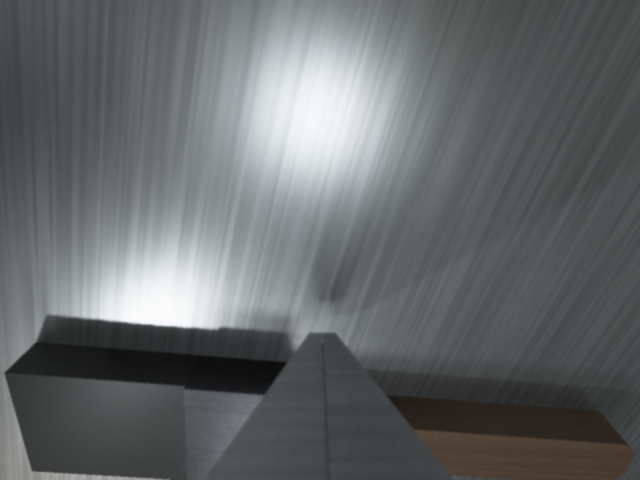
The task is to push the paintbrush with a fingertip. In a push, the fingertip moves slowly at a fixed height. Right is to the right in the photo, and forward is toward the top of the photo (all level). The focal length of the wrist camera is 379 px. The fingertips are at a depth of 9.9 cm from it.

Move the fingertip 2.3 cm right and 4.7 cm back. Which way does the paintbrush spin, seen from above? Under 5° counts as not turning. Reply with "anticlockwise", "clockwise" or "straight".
clockwise

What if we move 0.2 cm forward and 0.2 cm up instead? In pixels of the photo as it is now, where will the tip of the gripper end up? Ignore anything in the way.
[322, 341]

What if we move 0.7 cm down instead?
[321, 326]

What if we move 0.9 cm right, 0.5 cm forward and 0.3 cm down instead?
[355, 318]
